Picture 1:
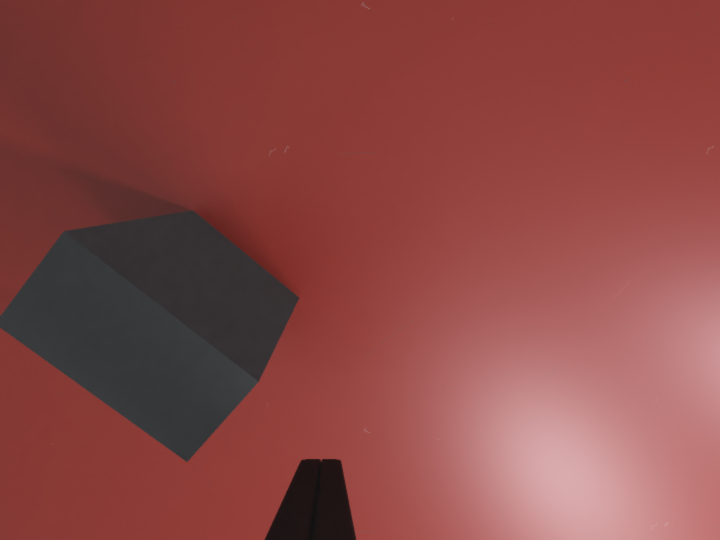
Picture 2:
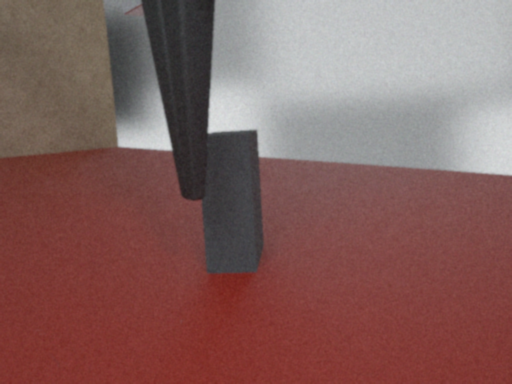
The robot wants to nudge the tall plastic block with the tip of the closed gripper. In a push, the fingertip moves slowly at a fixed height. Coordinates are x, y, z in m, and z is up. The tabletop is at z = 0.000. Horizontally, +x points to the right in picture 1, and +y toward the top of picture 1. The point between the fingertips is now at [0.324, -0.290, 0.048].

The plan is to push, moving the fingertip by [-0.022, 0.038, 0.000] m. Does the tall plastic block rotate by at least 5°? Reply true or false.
true
